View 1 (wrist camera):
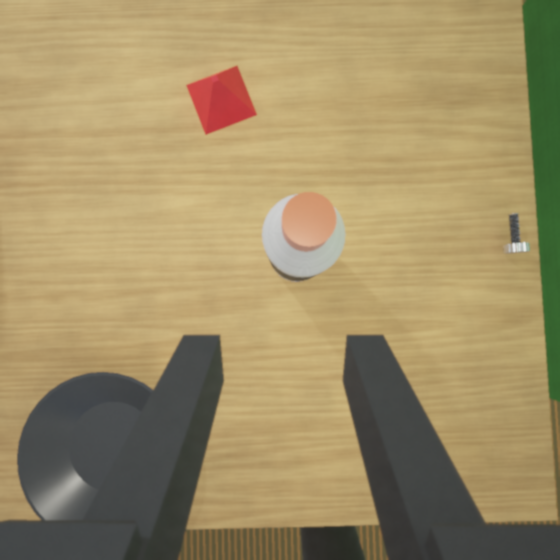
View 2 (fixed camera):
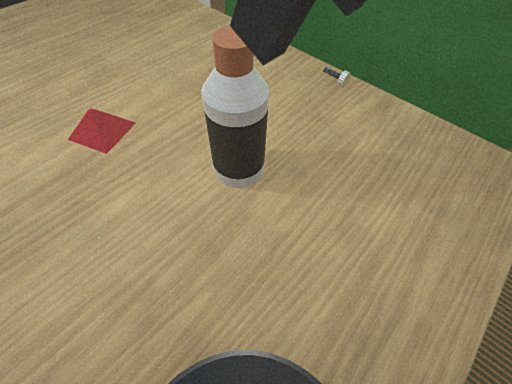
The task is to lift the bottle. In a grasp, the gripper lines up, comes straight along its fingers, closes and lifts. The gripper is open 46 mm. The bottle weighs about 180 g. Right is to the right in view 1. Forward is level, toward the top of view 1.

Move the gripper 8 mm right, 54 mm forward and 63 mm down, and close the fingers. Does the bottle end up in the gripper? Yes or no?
Yes

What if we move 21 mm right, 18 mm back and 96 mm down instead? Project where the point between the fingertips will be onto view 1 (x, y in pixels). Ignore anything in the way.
(313, 356)

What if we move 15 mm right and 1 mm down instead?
(321, 357)
